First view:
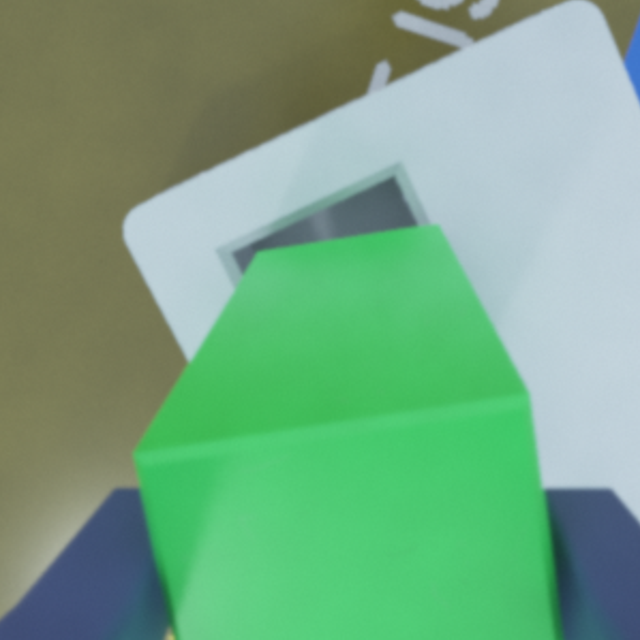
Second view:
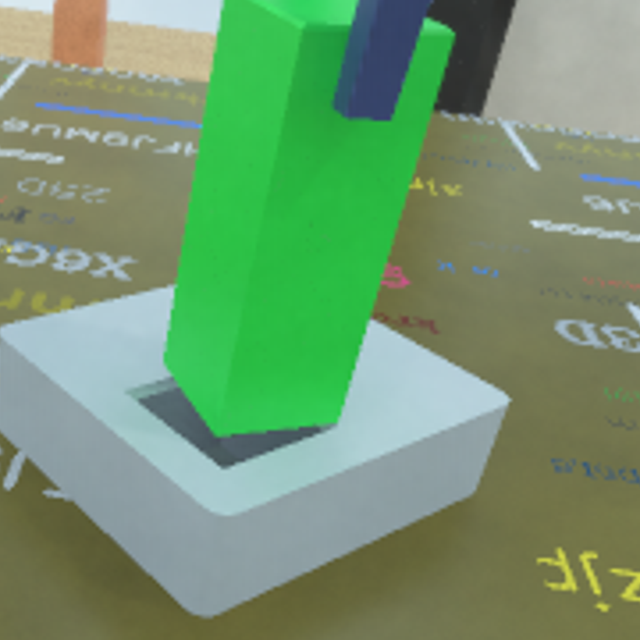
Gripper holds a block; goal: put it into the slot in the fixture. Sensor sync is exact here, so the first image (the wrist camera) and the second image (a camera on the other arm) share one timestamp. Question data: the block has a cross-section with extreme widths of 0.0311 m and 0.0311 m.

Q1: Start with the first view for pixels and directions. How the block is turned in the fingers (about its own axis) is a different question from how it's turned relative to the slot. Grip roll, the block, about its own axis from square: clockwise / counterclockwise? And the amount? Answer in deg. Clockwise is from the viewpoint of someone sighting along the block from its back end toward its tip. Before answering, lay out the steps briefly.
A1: Across its tip, its midline runs from x=279, y=336 to x=446, y=310
Square in the fingers, that would run from x=278, y=323 to x=447, y=323
So it's rolled about 9° counterclockwise
Answer: Counterclockwise, 9°
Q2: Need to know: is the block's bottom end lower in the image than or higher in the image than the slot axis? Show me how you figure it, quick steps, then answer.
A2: Tip at x=362, y=323, slot at x=351, y=296
Gap along the axis ≈ 2.6 mm
Pushed straight in, it lands at x=362, y=319
Its miss has a component of 23.7 px down in the image
Scale that way ≈ 5.51 px/mm
Offset = 23.7 / 5.51 = 4.3 mm
Answer: Lower
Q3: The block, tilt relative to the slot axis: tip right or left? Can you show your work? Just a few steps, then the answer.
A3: Tip at x=362, y=323
50 mm back along its center line: x=362, y=436
If it were straight, that would be at x=373, y=430
The difference has a component of 11.4 px left
At about 8.44 px/mm, that's 11.4 / 8.44 = 1.4 mm
Its back end leans asin(1.4 / 50) = 2° that way, so its tip points right
Answer: Right
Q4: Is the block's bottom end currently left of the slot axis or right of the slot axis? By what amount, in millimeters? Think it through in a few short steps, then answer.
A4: Tip at x=362, y=323, slot at x=351, y=296
Gap along the axis ≈ 2.6 mm
Pushed straight in, it lands at x=362, y=319
Its miss has a component of 10.4 px right
Scale that way ≈ 5.67 px/mm
Offset = 10.4 / 5.67 = 1.8 mm
Answer: Right, 1.8 mm
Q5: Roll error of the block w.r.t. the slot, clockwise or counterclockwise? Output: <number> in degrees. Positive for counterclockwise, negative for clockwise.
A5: -16
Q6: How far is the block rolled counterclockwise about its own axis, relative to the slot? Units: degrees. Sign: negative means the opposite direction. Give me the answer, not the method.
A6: -16
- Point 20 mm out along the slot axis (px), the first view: x=353, y=325
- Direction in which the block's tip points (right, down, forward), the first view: [0.00, -0.17, 0.98]
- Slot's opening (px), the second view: x=230, y=408
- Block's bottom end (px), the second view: x=247, y=394
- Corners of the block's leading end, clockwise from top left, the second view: x=166, y=367, x=274, y=357, x=332, y=423, x=216, y=437
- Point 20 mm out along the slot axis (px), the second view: x=245, y=332
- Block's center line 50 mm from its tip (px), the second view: x=294, y=189
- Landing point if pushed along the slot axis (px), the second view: x=245, y=404
